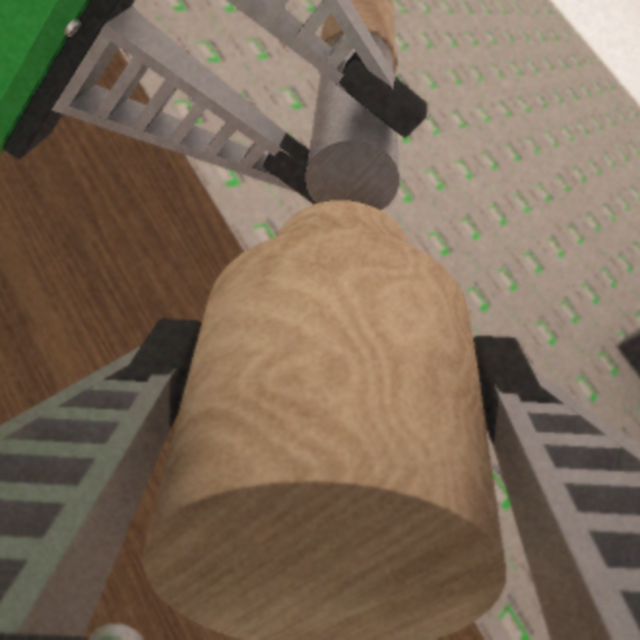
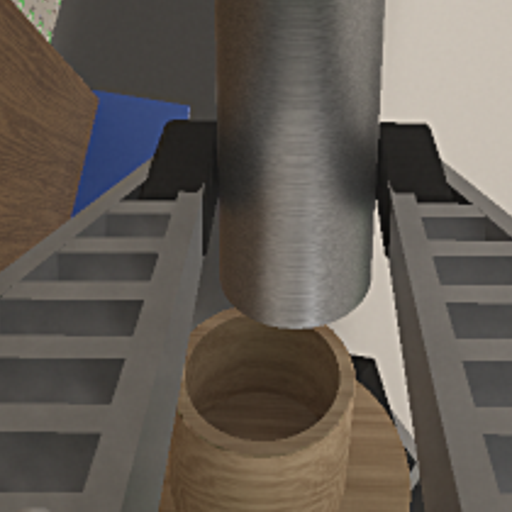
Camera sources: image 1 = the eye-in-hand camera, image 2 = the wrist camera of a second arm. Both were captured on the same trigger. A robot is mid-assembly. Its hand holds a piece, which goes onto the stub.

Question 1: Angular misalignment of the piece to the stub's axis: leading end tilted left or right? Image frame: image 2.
Right
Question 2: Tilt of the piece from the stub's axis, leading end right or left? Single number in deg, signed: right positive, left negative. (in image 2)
+2
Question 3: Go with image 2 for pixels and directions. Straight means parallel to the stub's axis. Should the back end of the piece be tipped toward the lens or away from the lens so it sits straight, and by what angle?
Toward the lens, 2°
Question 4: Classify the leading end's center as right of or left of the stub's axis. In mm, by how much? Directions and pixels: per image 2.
5.2 mm left
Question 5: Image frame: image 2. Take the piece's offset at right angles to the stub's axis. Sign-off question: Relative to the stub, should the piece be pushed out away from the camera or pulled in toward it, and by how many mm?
In toward the camera, 1.7 mm
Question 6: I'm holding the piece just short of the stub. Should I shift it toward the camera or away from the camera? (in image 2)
I should shift it toward the camera.
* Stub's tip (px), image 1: (352, 180)
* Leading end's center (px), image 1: (341, 252)
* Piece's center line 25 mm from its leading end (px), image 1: (337, 334)
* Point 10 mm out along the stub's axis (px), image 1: (351, 203)
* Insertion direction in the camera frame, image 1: [0.03, -0.55, 0.83]
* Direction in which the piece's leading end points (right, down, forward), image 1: [0.03, -0.59, 0.81]
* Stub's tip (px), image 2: (295, 271)
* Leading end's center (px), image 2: (263, 372)
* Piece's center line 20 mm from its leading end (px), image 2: (259, 456)
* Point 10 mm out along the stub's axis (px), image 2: (295, 321)
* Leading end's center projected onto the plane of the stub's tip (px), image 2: (263, 264)
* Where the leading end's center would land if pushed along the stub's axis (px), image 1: (344, 196)
